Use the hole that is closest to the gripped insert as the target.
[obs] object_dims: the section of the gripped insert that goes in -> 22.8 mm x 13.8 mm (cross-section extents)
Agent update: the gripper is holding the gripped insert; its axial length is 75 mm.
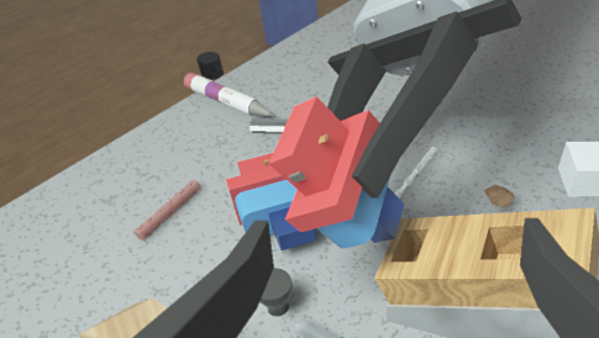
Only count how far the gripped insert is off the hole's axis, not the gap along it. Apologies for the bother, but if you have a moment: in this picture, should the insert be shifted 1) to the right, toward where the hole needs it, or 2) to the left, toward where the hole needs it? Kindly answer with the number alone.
1
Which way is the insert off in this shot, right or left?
It's off to the left.
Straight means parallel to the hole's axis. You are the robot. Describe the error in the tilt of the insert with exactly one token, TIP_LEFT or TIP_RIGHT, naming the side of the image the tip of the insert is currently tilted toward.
TIP_RIGHT
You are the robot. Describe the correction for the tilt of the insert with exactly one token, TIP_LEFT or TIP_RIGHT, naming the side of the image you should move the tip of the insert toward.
TIP_LEFT
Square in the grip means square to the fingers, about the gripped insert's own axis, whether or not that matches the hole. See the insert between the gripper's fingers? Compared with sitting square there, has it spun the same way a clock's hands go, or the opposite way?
It has spun the opposite way to a clock's hands, by 12°.
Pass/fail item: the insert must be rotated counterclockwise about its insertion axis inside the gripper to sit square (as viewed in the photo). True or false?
False
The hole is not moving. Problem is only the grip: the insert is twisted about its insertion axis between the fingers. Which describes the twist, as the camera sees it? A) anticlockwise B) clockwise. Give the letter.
A
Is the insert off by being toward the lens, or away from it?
Away from the lens, 2.5 mm.
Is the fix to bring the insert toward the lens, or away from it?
Toward the lens, 2.5 mm.
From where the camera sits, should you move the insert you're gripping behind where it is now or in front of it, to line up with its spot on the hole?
In front
